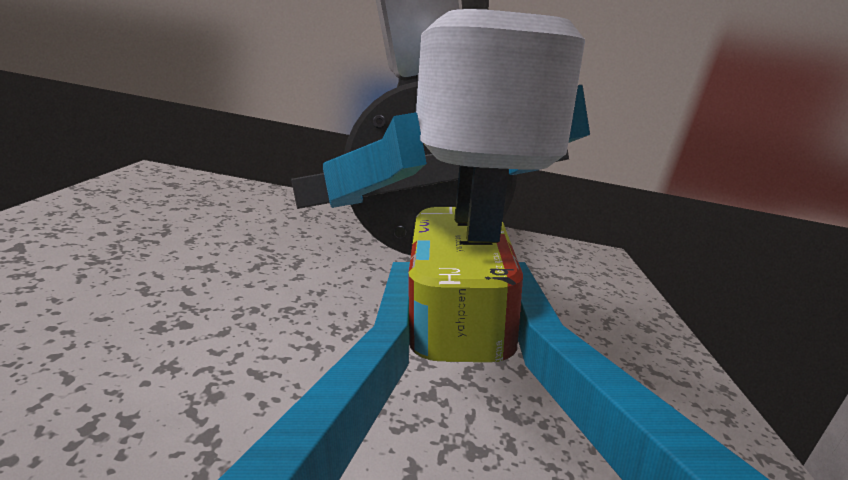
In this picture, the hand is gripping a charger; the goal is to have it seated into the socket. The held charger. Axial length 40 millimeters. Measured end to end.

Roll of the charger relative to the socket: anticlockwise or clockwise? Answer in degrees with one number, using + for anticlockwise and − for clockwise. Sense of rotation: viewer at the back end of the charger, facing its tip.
9
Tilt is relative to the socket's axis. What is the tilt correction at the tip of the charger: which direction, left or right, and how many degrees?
Right, 4°
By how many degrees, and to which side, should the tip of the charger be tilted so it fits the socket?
4° to the right
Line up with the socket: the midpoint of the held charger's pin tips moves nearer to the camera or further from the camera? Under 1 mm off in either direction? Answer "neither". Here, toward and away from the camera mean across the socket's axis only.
Further
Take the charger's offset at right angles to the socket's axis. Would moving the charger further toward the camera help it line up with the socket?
No
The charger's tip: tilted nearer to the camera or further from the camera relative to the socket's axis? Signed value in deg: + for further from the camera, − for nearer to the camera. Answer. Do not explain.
-2
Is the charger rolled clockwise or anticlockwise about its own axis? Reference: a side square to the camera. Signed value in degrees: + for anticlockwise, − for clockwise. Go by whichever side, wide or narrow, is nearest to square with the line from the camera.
15
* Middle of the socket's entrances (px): [473, 233]
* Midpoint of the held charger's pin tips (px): [475, 231]
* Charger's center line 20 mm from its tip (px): [486, 132]
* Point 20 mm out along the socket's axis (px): [477, 145]
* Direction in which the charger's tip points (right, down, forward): [-0.07, 0.95, 0.32]
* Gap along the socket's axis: 4.3 mm
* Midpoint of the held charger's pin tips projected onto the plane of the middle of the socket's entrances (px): [474, 251]
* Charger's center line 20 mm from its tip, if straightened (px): [479, 133]
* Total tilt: 4°
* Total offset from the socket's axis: 11.3 mm
